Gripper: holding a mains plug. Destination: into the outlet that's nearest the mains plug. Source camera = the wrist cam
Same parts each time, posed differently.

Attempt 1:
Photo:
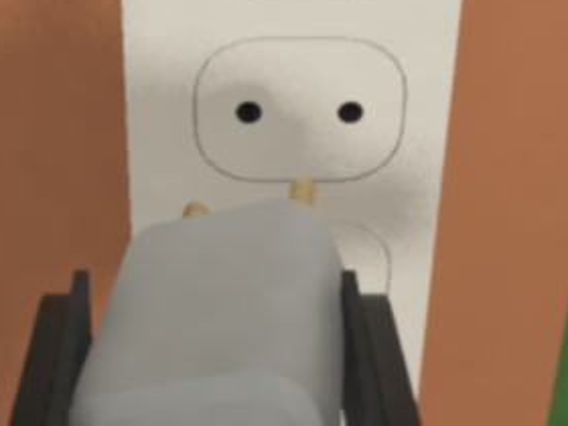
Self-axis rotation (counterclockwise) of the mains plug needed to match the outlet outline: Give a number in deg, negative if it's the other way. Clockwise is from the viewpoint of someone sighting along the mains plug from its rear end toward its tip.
-21

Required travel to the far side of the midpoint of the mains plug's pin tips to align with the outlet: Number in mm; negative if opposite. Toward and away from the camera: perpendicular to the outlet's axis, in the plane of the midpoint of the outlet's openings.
-1.8

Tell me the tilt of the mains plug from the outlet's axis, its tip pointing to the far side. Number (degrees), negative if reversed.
3
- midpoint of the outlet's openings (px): (299, 112)

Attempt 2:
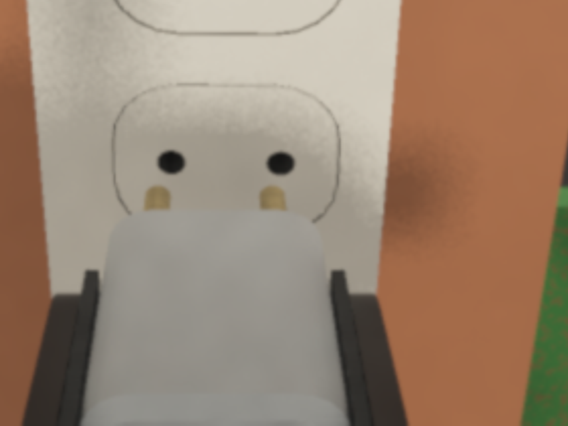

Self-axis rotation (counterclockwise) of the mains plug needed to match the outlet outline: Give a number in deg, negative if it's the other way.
0

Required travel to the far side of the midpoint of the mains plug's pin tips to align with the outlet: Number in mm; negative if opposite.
-1.0

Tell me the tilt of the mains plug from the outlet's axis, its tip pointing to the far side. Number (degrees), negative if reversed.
0
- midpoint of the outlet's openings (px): (225, 163)

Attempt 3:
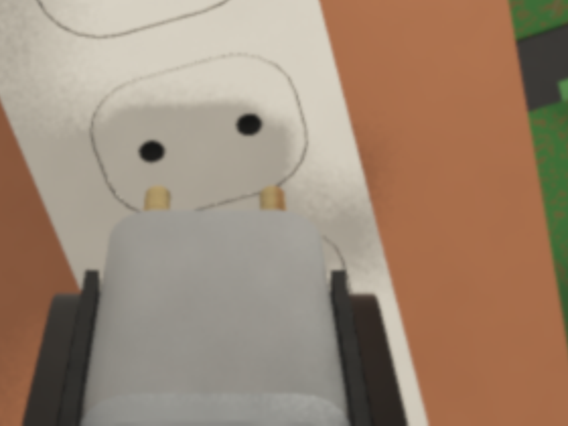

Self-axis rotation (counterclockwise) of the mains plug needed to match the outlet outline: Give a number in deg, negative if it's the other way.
15

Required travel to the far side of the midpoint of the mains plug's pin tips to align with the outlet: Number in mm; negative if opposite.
2.4

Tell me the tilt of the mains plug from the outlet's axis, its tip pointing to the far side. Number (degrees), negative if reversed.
-1
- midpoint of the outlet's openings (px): (200, 138)

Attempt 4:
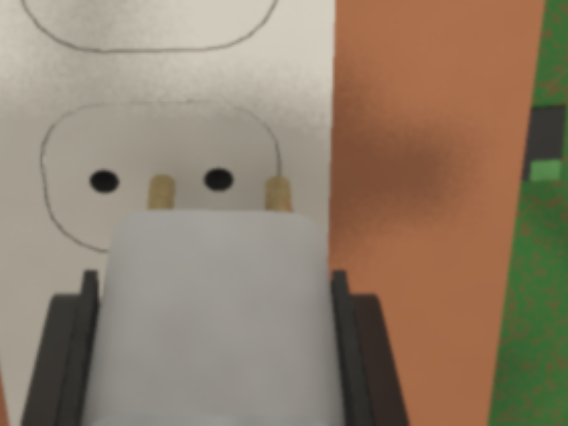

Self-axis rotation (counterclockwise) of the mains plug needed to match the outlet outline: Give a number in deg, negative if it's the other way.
2

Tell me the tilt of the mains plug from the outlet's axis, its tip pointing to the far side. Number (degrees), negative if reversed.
-3
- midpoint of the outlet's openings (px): (161, 180)
